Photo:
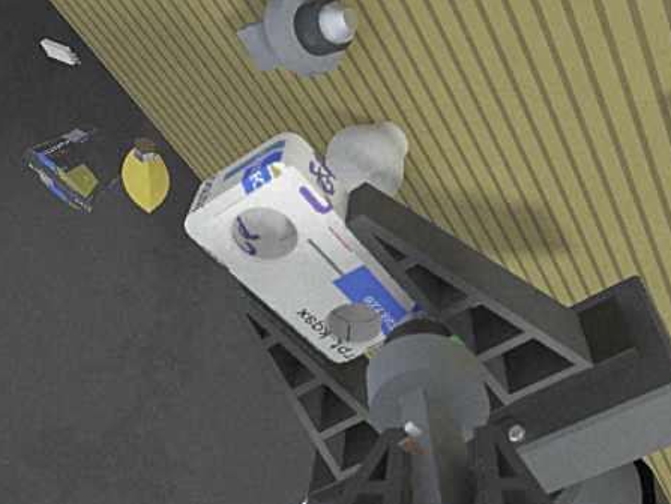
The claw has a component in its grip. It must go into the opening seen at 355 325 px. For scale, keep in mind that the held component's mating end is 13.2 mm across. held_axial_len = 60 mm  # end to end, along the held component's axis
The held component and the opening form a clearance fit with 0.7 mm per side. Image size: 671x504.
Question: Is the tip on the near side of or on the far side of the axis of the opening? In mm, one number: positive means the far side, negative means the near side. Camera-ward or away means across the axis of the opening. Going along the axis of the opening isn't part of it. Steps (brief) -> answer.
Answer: Tip at [414, 322], opening at [355, 325]
Gap along the axis ≈ 2.1 mm
Pushed straight in, it lands at [414, 316]
Its miss has a component of 9.4 px to the near side
Scale that way ≈ 2.77 px/mm
Offset = 9.4 / 2.77 = 3.4 mm
Answer: -3.4
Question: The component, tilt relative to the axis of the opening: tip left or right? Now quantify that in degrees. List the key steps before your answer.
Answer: Tip at [414, 322]
50 mm back along its center line: [445, 489]
If it were straight, that would be at [422, 497]
The difference has a component of 21.8 px right
At about 5.07 px/mm, that's 21.8 / 5.07 = 4.3 mm
Its back end leans asin(4.3 / 50) = 5° that way, so its tip points left
Answer: Left, 5°
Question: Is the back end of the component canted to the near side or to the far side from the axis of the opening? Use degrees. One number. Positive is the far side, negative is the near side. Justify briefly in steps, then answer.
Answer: If it were straight, the component would be seen about 44° from end-on
It's seen about 42° from end-on
Its back end leans 44 - 42 = 2° to the near side, so its tip points to the far side
Answer: -2
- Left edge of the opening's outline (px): [327, 325]
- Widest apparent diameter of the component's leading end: 27 px
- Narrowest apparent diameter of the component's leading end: 20 px
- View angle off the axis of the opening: 44°
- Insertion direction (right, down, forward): [-0.08, -0.68, 0.73]
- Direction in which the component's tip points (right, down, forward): [-0.17, -0.64, 0.75]
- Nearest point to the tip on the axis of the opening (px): [355, 331]
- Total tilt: 6°
